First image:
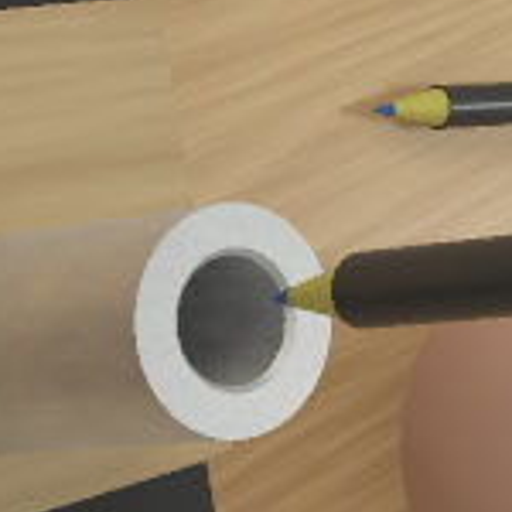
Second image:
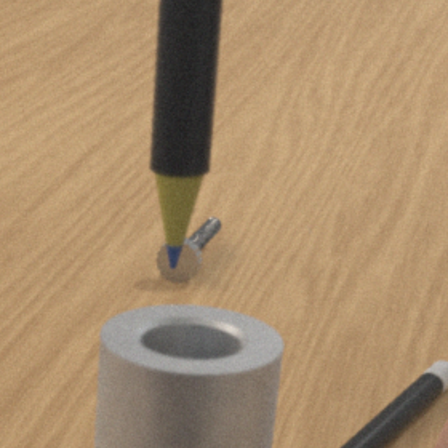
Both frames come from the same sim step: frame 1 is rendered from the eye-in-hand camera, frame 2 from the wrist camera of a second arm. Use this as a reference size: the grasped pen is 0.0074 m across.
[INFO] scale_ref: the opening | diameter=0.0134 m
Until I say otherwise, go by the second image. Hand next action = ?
Shift the grasped pen 3.1 mm to the right and 2.1 mm away from the viewer. Then guide it straight in.
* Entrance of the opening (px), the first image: (237, 320)
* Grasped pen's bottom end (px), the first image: (275, 298)
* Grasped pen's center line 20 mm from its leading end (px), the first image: (412, 285)
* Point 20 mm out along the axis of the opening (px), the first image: (371, 306)
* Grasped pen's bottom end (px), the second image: (173, 267)
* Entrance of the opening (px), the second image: (191, 337)
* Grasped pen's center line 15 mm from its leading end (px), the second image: (180, 152)
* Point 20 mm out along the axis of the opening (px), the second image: (203, 189)
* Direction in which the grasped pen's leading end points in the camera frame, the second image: [0.00, 0.88, 0.48]
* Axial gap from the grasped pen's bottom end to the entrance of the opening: 10.2 mm
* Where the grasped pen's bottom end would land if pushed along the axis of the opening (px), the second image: (167, 341)
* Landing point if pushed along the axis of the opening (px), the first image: (208, 306)
